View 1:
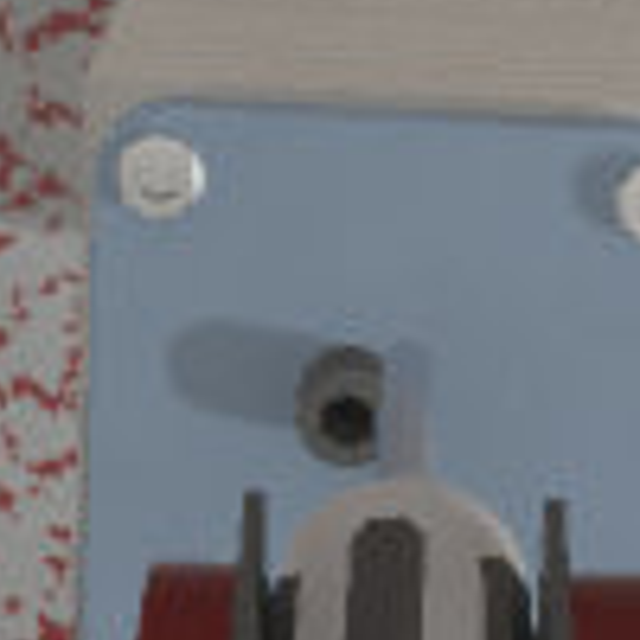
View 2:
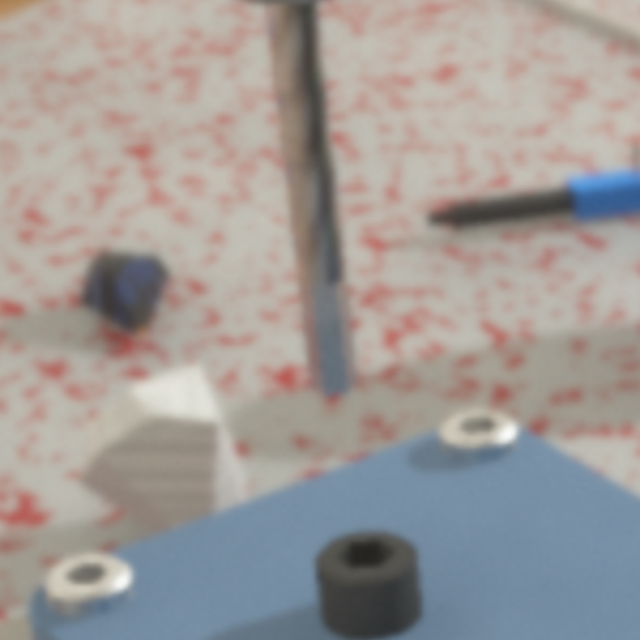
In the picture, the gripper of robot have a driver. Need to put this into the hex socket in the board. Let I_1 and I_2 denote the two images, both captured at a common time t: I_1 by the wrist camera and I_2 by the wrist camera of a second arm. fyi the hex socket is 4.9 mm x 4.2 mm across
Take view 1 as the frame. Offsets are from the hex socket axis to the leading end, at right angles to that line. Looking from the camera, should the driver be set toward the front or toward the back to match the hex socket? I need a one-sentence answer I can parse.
It should be set toward the back.
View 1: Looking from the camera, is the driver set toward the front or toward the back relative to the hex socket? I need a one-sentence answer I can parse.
It is set toward the front.
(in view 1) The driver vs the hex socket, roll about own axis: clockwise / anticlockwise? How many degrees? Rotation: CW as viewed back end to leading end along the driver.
Unclear from this view: somewhere between 22 degrees clockwise and 8 degrees anticlockwise. A closer look or another angle would help.
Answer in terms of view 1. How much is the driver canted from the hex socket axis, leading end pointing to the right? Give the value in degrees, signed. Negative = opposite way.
0
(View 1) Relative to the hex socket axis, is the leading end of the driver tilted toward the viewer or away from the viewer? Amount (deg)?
0 degrees
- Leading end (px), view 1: [407, 361]
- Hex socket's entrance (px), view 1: [347, 421]
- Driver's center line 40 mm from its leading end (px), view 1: [402, 620]
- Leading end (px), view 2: [334, 387]
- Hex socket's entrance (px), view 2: [365, 554]
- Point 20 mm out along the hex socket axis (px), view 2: [341, 329]
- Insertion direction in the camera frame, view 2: [-0.01, 0.83, 0.56]
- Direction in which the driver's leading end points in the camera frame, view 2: [-0.02, 0.82, 0.57]
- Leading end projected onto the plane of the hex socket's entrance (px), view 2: [346, 493]
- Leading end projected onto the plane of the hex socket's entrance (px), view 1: [408, 313]
